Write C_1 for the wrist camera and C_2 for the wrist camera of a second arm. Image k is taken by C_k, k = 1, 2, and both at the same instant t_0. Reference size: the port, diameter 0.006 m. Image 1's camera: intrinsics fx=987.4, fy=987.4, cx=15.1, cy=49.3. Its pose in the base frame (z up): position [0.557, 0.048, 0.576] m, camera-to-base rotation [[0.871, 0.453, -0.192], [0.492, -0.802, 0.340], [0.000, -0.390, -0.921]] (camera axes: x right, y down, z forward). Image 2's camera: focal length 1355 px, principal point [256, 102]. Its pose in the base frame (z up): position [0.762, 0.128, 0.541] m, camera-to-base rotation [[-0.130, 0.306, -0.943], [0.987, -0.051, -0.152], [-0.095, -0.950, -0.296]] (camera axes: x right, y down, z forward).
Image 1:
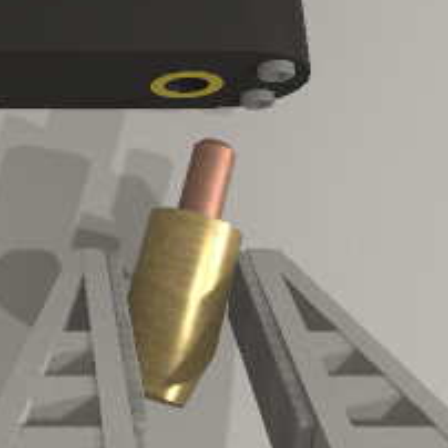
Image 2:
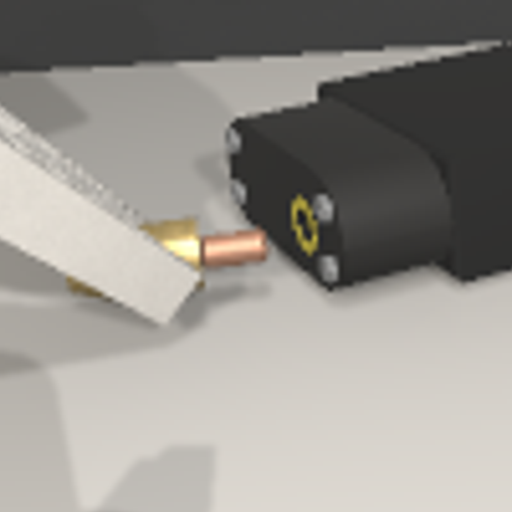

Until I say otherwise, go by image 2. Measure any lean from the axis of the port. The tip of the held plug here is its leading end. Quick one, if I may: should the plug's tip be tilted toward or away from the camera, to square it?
Away

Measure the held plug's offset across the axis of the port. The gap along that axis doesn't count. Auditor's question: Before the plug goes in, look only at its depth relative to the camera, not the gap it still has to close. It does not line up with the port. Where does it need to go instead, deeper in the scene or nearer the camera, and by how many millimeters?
Deeper in the scene, 3.0 mm
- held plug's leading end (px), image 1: [216, 144]
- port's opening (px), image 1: [186, 85]
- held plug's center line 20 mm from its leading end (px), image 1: [178, 294]
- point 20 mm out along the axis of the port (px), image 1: [197, 235]
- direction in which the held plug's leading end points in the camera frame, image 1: [0.31, -0.88, 0.36]
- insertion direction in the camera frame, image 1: [0.00, -0.92, 0.39]
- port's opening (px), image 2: [304, 225]
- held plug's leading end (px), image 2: [267, 244]
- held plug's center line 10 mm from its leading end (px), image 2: [206, 252]
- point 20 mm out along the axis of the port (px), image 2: [192, 253]
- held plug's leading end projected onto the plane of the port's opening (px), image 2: [312, 233]
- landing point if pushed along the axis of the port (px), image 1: [211, 85]
